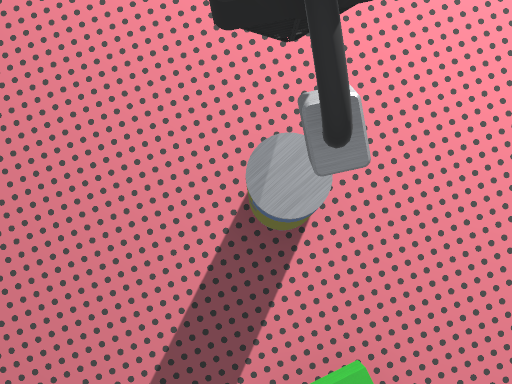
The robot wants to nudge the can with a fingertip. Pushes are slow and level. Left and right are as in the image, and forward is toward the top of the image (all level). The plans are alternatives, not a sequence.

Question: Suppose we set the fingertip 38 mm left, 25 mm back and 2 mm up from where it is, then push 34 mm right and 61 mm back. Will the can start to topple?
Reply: Yes

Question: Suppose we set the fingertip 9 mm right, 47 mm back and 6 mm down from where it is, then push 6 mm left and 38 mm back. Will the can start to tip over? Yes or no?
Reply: Yes

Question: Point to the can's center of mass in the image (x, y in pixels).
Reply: (285, 187)

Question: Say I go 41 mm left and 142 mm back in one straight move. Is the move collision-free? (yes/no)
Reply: no
